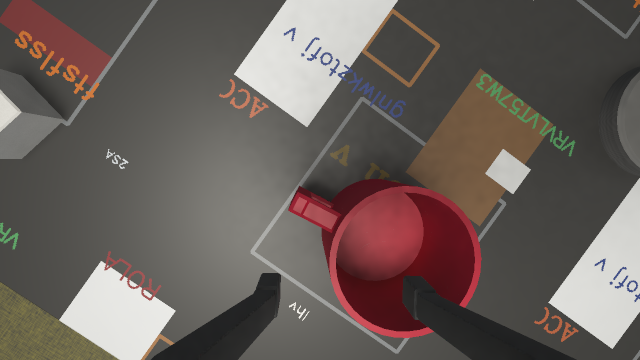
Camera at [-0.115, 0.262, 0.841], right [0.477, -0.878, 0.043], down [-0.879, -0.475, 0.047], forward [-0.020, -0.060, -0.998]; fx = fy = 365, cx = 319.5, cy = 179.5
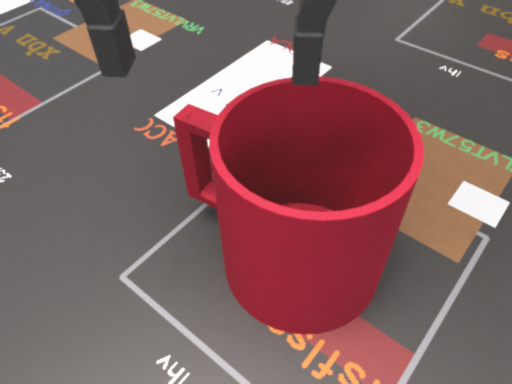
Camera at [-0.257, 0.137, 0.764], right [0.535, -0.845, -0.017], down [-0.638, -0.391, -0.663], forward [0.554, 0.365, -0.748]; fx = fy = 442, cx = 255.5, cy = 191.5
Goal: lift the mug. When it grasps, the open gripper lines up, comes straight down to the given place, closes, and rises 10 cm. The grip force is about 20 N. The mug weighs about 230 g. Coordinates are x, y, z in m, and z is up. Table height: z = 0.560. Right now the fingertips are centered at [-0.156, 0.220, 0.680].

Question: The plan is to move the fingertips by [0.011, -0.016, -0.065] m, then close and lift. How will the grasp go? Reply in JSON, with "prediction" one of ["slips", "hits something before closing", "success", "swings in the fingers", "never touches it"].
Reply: {"prediction": "success"}

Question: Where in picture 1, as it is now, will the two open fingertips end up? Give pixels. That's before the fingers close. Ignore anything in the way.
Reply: [318, 248] and [405, 250]

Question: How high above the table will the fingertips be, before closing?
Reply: 0.055 m
